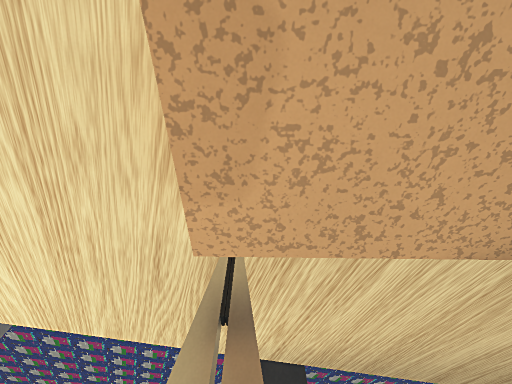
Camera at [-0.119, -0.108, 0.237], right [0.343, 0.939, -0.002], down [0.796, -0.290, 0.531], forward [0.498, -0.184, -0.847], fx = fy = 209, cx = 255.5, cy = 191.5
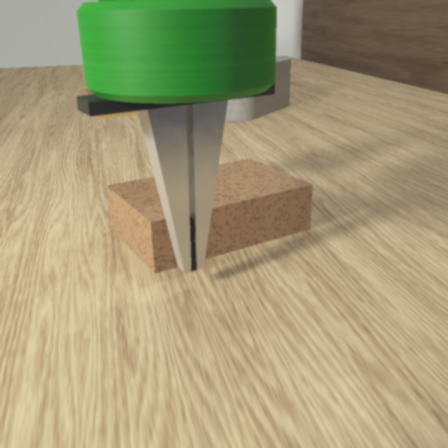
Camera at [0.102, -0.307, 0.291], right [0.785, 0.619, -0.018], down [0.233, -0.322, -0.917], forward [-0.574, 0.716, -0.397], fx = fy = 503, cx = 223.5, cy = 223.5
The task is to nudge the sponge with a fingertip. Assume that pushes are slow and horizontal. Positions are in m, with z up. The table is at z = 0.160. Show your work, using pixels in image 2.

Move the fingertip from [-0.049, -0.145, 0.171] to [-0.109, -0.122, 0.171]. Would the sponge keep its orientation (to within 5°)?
Center of mass: [209, 207]
Path: [190, 268] to [141, 225]
Looking along the push, its line passes 0.043 m left of the center of mass.
Pushing on the left turns it clockwise.
Answer: No.
